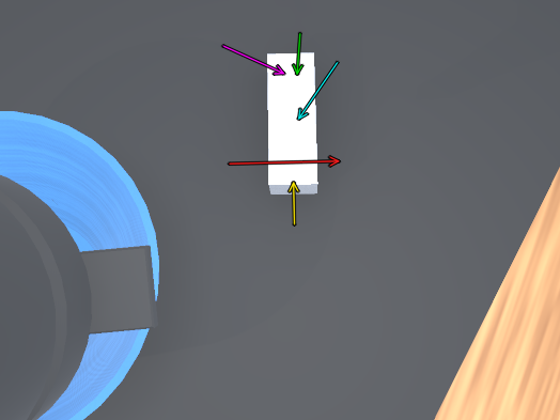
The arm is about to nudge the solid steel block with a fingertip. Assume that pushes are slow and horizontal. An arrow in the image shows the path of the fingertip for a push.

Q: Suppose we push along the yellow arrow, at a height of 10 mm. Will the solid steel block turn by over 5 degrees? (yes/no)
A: no

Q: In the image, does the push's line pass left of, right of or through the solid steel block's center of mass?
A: Through it

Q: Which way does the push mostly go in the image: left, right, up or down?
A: up

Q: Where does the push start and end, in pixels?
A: From (294, 224) to (293, 182)
